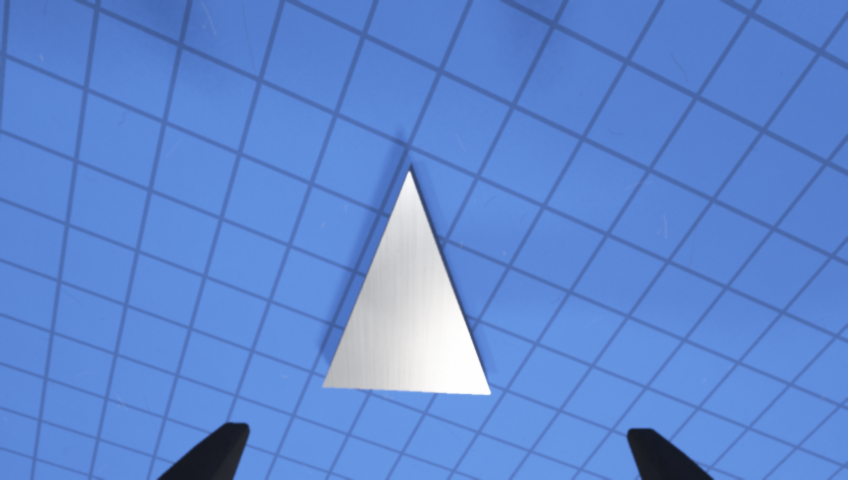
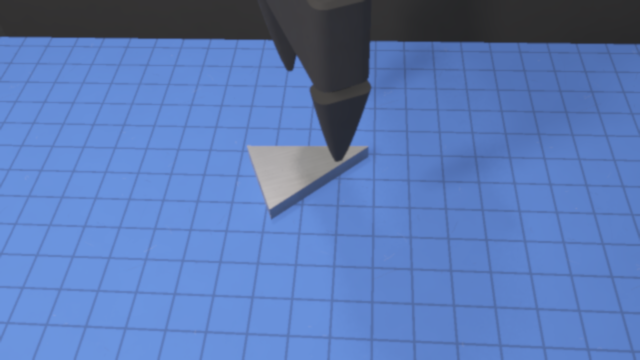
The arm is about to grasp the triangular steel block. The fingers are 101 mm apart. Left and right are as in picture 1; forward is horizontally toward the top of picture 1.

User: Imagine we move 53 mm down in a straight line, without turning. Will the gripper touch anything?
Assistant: No
